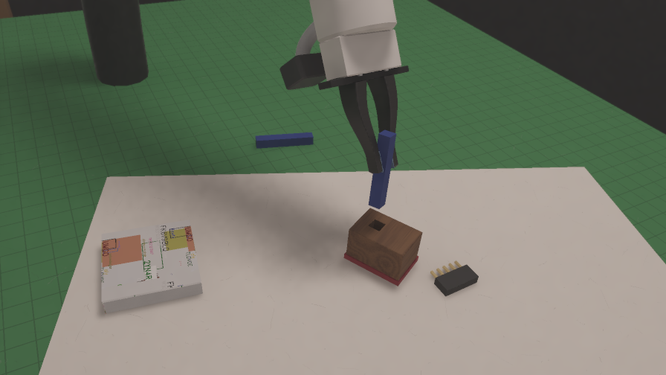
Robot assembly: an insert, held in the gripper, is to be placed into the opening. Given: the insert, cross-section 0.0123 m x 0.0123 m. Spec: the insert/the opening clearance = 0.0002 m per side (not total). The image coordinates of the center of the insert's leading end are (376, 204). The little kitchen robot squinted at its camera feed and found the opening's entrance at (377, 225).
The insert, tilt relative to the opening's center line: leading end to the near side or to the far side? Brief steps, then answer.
If it were straight, the insert would be seen about 51° from end-on
It's seen about 60° from end-on
Its top leans 60 - 51 = 9° to the far side, so its leading end points to the near side
Answer: near side
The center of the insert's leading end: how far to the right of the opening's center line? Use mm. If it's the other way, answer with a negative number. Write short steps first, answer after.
Leading end at (376, 204), opening at (377, 225)
Gap along the axis ≈ 24.8 mm
Pushed straight in, it lands at (373, 223)
Its miss has a component of 3.4 px left
Scale that way ≈ 0.99 px/mm
Offset = 3.4 / 0.99 = 3.4 mm
Answer: -3.4
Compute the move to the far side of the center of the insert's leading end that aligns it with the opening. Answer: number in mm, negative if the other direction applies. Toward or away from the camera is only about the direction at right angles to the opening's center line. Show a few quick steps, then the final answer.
Leading end at (376, 204), opening at (377, 225)
Gap along the axis ≈ 24.8 mm
Pushed straight in, it lands at (373, 223)
Its miss has a component of 1.1 px to the far side
Scale that way ≈ 0.65 px/mm
Offset = 1.1 / 0.65 = 1.7 mm
Answer: -1.7
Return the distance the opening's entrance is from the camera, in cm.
53.6 cm
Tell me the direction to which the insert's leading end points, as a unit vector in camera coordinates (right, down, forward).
[-0.09, 0.87, 0.49]
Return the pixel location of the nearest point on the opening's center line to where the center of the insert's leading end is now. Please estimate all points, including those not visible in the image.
(380, 206)
